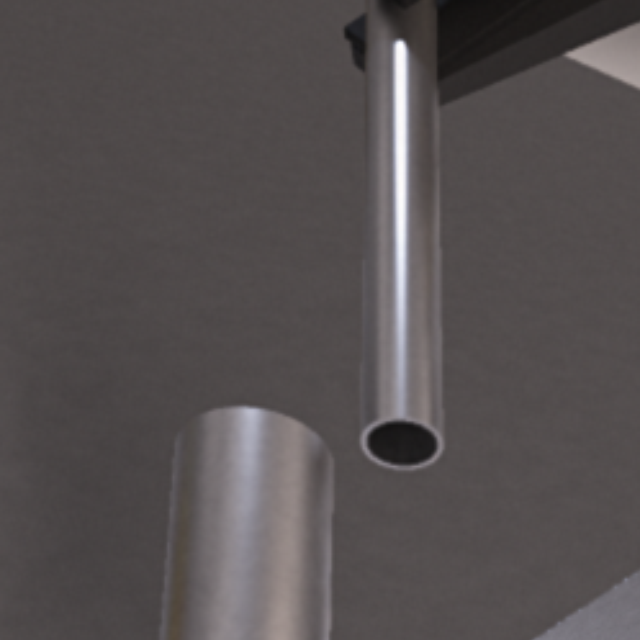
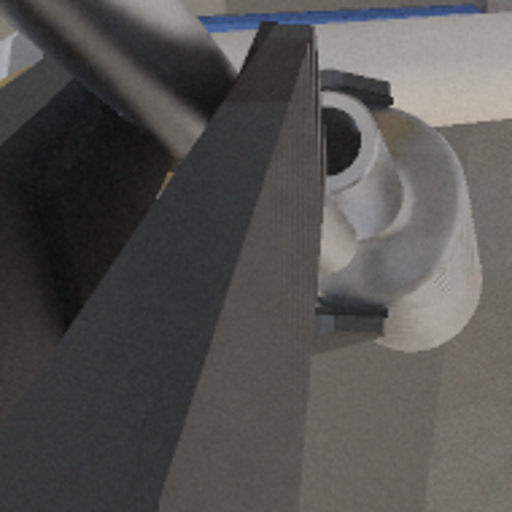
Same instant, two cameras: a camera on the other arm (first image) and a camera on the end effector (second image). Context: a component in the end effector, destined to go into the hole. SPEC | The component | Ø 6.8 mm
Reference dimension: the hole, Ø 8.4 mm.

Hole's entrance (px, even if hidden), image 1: (255, 454)
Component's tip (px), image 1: (402, 444)
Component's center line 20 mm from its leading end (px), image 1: (401, 256)
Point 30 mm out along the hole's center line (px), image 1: (269, 174)
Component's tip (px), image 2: (326, 242)
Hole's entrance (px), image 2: (324, 141)
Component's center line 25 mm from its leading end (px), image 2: (283, 197)
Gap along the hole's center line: 1 mm
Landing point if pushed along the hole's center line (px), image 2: (328, 244)
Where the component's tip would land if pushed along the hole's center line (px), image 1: (402, 459)

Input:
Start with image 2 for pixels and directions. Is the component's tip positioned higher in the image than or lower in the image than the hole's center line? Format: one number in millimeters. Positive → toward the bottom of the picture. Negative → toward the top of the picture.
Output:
12

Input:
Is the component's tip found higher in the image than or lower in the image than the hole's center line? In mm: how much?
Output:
12 mm lower
